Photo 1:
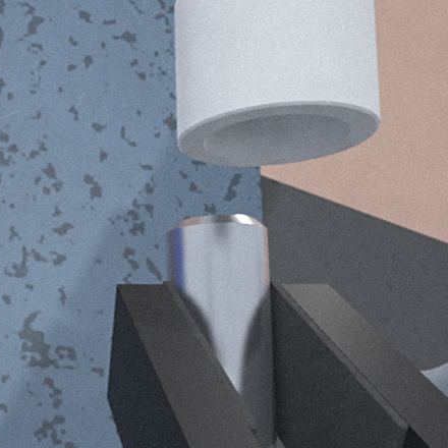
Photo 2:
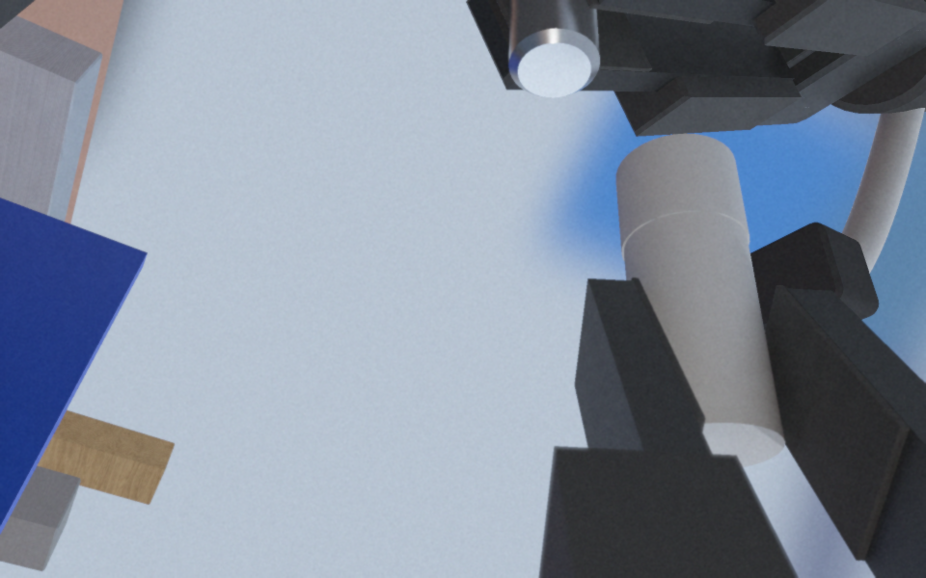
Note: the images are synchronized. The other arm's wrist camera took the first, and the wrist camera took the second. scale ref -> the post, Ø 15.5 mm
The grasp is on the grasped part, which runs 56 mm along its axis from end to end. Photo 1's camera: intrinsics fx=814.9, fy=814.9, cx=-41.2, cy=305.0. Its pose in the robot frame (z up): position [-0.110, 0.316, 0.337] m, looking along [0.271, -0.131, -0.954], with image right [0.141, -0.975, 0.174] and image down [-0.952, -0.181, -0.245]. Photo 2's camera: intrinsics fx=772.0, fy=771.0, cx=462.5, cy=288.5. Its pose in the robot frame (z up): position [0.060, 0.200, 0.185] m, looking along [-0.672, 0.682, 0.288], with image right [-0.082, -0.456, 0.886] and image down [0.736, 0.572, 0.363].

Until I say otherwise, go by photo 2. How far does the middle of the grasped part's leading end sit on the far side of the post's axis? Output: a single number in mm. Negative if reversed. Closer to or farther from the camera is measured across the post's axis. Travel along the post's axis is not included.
27.6
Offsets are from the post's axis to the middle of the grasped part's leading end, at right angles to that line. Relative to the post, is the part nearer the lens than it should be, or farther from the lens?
Farther
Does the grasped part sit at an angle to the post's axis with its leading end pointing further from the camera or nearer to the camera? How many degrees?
1 deg further
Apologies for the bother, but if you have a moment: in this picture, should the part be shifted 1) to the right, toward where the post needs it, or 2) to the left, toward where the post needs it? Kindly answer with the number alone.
2
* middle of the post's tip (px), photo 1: [214, 223]
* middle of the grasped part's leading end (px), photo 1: [274, 138]
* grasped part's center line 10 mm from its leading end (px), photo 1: [271, 58]
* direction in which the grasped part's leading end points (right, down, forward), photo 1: [-0.01, 0.99, -0.13]
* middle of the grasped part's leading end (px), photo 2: [674, 172]
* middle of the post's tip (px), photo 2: [554, 71]
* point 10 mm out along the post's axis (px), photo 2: [555, 115]
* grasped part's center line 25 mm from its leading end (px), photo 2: [689, 282]
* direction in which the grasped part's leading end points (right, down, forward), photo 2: [0.04, -0.85, 0.52]
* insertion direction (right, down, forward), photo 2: [0.04, -0.86, 0.51]
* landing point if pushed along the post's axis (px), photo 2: [673, 162]
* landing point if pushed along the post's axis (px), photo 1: [275, 160]
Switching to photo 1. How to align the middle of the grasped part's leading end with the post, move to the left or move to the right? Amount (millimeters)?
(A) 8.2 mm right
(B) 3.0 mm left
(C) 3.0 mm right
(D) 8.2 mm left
D
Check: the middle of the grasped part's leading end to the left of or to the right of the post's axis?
right
